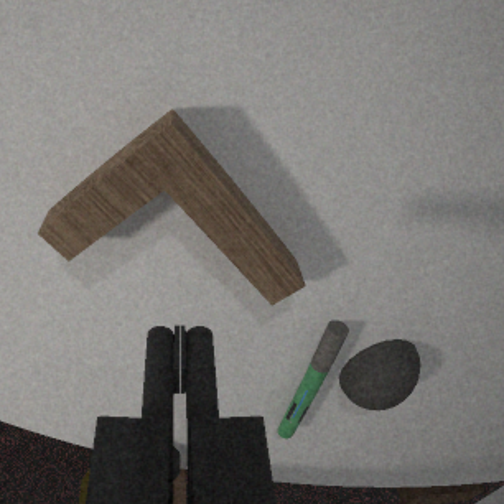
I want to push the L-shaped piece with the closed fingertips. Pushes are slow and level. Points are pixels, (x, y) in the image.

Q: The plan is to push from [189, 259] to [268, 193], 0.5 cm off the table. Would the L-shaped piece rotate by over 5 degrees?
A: Yes
